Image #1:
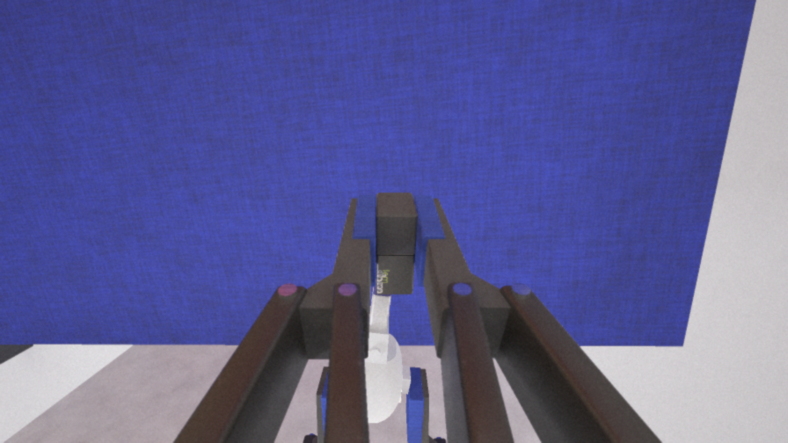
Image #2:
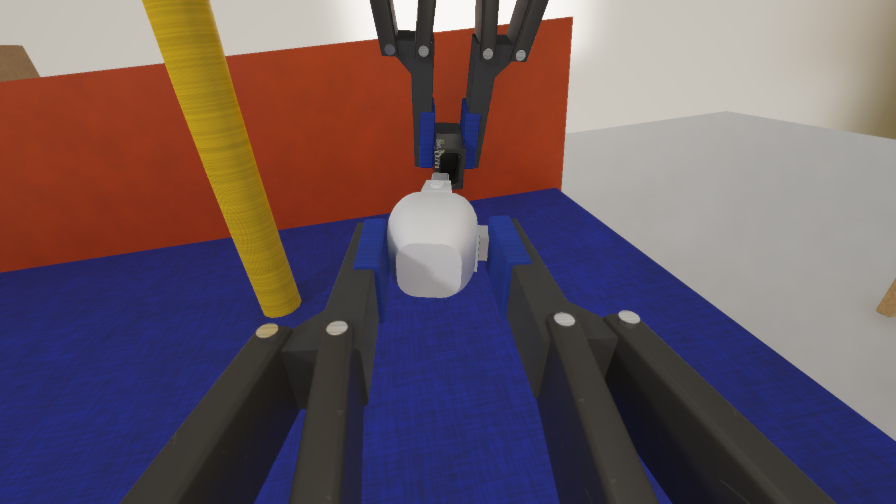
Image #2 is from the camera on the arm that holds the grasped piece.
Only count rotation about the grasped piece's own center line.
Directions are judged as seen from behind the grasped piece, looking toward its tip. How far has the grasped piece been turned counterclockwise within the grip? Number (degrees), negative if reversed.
-0.4
